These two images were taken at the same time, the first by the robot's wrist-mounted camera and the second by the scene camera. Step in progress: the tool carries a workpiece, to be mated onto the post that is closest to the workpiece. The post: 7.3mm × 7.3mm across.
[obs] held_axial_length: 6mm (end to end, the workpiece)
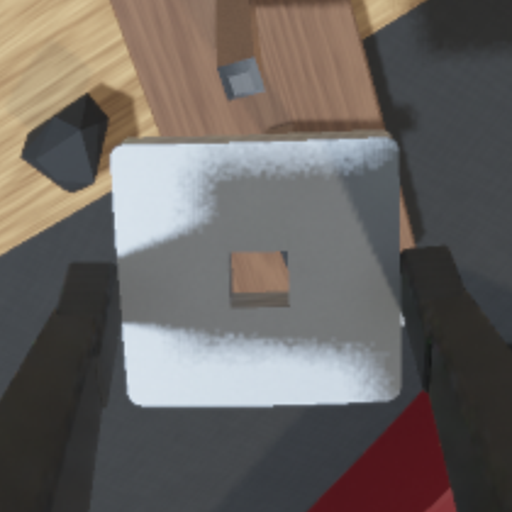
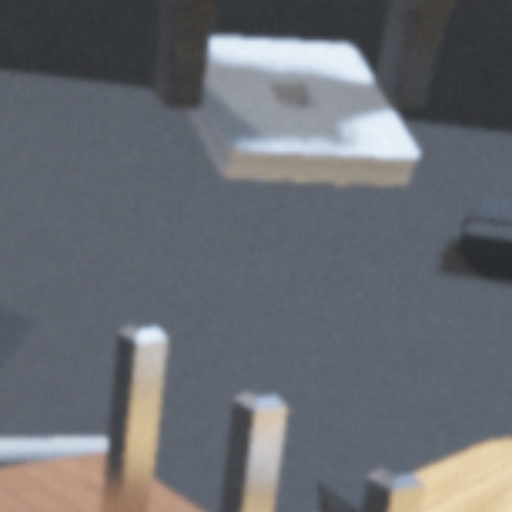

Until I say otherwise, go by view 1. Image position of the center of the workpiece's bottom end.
(260, 265)

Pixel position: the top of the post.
(241, 83)

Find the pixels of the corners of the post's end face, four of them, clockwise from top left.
(228, 77), (248, 71), (254, 89), (234, 95)

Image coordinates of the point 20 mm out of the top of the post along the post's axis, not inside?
(245, 135)

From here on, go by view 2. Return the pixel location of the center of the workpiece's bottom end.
(283, 124)

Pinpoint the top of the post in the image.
(260, 393)

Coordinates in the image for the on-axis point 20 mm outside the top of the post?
(273, 294)

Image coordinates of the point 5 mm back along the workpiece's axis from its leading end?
(291, 101)

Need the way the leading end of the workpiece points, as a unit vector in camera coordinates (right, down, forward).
[-0.17, 0.71, 0.68]

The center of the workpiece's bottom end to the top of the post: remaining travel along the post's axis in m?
0.052 m

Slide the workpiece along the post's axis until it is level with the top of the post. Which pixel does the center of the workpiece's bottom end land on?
(250, 388)

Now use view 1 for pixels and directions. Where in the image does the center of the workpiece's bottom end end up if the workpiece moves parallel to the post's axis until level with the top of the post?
(247, 97)

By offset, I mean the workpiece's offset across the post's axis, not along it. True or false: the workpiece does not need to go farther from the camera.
True

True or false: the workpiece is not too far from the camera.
False

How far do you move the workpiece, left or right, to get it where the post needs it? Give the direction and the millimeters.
1 mm left

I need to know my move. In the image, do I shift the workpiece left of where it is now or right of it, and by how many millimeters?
Left of it, 1 mm

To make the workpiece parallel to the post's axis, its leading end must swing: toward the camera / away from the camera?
Toward

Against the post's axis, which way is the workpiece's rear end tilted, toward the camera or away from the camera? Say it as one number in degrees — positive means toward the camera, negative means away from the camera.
+19.2

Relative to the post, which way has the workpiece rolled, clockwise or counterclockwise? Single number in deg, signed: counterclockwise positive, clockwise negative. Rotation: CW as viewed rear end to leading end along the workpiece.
-14.1

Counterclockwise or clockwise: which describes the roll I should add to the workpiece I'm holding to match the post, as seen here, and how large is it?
Counterclockwise, 14.1°.

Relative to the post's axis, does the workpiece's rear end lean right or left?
Left
